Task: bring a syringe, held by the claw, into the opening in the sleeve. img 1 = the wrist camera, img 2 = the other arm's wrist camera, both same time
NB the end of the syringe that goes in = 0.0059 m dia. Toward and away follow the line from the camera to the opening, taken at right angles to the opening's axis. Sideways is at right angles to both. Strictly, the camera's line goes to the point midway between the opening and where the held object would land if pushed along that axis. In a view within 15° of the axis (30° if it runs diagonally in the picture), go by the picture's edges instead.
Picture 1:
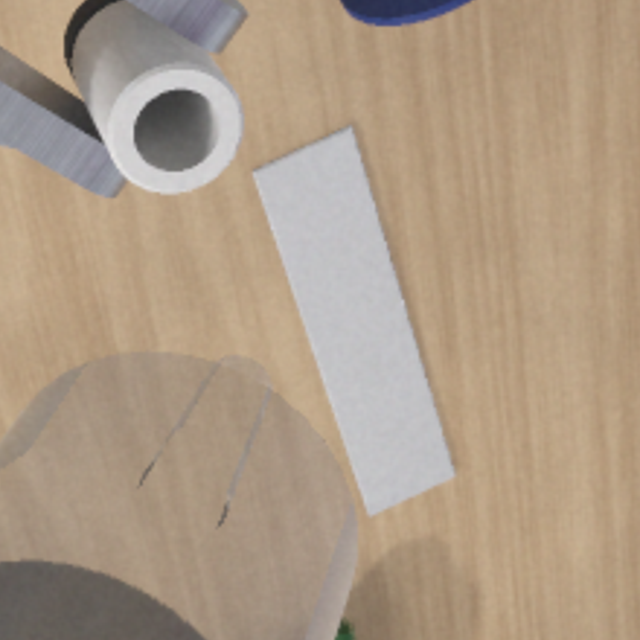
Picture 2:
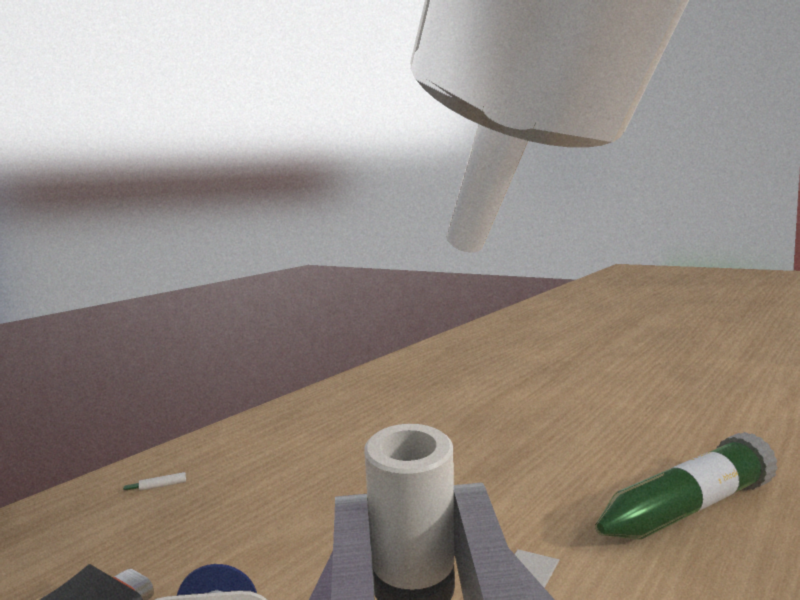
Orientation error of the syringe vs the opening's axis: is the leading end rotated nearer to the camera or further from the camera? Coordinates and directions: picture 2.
further

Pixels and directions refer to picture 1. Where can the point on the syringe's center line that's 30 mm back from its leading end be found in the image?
(129, 606)

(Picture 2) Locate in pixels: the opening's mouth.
(408, 444)

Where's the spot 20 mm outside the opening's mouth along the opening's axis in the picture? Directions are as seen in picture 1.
(236, 231)

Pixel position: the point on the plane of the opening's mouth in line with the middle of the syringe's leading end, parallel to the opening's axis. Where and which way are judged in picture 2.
(465, 419)

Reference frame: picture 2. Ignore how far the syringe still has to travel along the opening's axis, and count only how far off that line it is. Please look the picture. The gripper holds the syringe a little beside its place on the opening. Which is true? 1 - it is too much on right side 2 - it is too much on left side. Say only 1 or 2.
1

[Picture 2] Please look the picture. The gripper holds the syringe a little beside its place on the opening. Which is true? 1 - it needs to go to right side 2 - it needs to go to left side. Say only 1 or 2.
2

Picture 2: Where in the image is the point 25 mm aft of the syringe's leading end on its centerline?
(536, 39)

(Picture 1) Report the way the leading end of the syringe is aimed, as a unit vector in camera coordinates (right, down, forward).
[0.33, -0.37, 0.87]

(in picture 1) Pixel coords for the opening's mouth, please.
(176, 130)

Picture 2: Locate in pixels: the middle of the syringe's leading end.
(464, 240)

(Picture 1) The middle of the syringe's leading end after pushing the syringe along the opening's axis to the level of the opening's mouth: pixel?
(166, 241)

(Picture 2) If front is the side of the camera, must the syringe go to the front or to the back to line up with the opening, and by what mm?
To the front, 6.2 mm.

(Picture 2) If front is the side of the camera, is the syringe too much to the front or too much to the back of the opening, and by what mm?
Too much to the back, 6.2 mm.

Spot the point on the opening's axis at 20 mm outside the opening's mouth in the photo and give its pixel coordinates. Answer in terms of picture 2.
(402, 297)

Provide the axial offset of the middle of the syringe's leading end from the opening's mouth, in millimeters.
25.0 mm

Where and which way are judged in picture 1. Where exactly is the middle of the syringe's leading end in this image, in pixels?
(239, 385)

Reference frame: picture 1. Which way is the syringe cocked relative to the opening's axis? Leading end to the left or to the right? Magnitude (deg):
right, 22°

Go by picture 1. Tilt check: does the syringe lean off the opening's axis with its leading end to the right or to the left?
right
